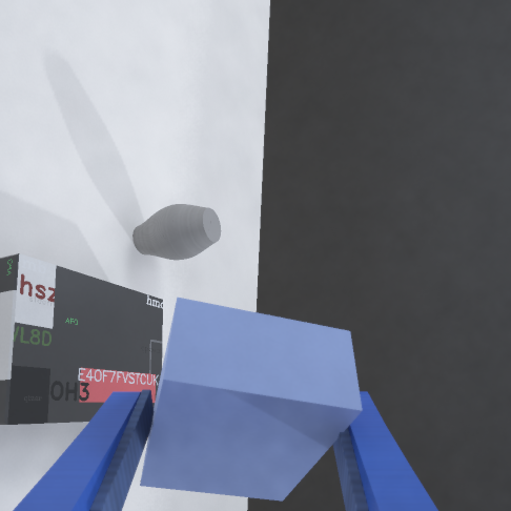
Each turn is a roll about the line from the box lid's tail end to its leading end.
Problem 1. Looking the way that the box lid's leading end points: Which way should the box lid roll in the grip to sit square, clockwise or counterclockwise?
Counterclockwise
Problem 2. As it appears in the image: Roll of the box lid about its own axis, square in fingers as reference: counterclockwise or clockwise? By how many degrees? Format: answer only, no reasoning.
Clockwise, 16°
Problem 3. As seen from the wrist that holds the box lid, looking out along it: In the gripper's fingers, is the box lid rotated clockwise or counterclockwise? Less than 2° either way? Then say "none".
Clockwise
